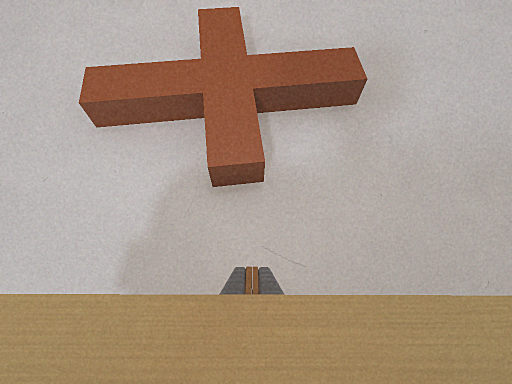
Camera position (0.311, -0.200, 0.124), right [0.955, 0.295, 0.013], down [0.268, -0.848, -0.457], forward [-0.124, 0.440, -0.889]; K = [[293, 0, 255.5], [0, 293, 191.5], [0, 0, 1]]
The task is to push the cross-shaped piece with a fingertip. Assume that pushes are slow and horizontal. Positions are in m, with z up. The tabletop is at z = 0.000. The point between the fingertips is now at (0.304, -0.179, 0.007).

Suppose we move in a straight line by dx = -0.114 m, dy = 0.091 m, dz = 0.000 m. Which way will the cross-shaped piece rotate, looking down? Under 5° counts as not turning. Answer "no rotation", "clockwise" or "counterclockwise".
clockwise

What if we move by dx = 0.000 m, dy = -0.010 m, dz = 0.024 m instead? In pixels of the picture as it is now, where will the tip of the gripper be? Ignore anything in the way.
(241, 295)
